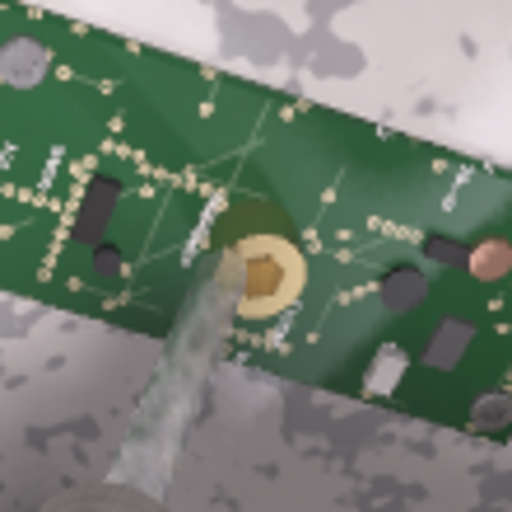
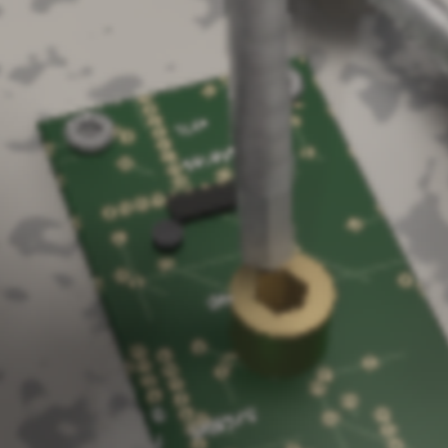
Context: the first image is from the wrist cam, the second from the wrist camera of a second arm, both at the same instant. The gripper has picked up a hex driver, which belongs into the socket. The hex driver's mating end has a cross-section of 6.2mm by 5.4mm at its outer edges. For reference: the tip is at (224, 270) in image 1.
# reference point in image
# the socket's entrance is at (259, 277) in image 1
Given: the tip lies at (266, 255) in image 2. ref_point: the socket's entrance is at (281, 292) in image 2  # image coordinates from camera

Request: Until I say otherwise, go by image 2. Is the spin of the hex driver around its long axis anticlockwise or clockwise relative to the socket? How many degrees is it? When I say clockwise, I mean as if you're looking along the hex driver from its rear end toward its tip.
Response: anticlockwise, 19 degrees

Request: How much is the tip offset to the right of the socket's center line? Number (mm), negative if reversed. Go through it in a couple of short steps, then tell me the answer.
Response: Tip at (266, 255), socket at (281, 292)
Gap along the axis ≈ 0.9 mm
Pushed straight in, it lands at (266, 260)
Its miss has a component of 17.0 px to the left
Scale that way ≈ 9.28 px/mm
Offset = 17.0 / 9.28 = 1.8 mm
=> -1.8

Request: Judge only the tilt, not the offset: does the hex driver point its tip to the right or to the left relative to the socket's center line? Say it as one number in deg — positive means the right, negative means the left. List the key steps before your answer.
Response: Tip at (266, 255)
20 mm back along its center line: (260, 100)
If it were straight, that would be at (272, 135)
The difference has a component of 14.2 px to the left
At about 9.88 px/mm, that's 14.2 / 9.88 = 1.4 mm
Its rear end leans asin(1.4 / 20) = 4° that way, so its tip points to the right
=> 4

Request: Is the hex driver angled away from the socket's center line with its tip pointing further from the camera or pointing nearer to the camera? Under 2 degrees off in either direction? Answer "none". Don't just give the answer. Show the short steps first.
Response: If it were straight, the hex driver would be seen about 37° from end-on
It's seen about 53° from end-on
Its rear end leans 53 - 37 = 16° further from the camera, so its tip points nearer to the camera
=> nearer

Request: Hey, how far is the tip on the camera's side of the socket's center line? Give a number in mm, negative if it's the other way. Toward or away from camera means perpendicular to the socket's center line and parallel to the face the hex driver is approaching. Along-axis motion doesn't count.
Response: -4.2

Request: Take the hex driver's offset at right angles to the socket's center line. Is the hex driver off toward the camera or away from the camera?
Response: away from the camera
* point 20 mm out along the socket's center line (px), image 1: (275, 372)
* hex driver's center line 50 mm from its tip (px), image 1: (140, 477)
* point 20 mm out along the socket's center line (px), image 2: (288, 173)
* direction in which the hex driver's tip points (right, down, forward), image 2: [0.07, 0.82, 0.57]
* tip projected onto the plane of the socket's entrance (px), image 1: (223, 267)

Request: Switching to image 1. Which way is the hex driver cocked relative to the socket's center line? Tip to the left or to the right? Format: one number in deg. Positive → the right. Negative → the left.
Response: 12

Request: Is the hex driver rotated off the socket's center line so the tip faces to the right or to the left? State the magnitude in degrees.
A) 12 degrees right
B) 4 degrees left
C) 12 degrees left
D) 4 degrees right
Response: A
